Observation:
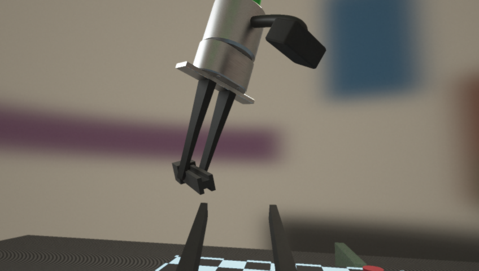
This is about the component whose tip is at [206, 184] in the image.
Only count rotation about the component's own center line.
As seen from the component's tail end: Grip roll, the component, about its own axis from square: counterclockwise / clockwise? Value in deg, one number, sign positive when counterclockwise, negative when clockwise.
-32
